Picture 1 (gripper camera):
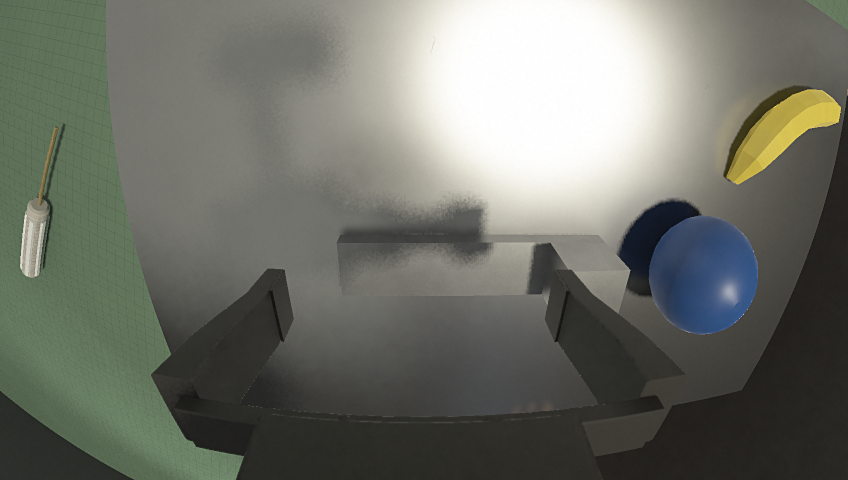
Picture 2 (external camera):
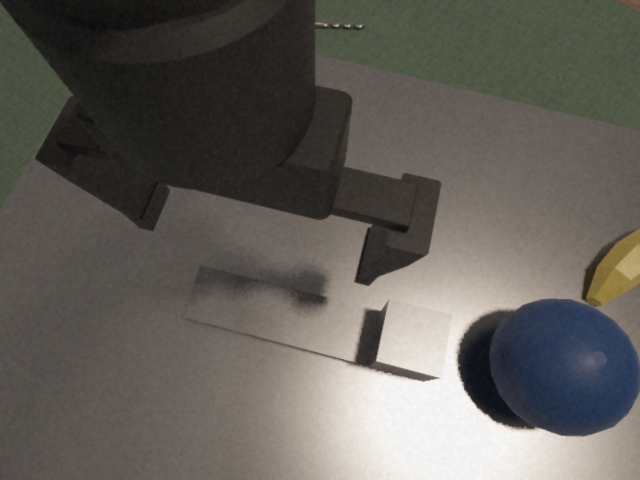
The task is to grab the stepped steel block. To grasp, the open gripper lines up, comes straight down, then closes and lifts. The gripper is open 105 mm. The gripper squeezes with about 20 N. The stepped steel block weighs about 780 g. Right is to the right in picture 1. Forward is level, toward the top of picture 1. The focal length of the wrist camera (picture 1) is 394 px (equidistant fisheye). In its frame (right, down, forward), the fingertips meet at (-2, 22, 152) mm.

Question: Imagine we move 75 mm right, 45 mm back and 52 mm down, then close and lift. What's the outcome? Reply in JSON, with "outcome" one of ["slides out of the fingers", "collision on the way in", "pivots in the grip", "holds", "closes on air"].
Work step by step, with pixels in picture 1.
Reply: Open fingertips: (459, 311) and (625, 305)
Their height above the table: 24 mm
Way in: clear.
The fingers overlap it by 21 mm from their tips.
Width at the pads: 35 mm
Once gripped, the pads press on it head-on.
Weight: about 780 g
Center of mass: (519, 273), 37 mm horizontally from the middle of where it's gripped
The pads can hold that.
Answer: {"outcome": "holds"}

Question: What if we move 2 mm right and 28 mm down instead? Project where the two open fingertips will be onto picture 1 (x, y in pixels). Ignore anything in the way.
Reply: (311, 262) and (537, 263)

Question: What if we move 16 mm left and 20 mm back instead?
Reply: (264, 331) and (506, 335)
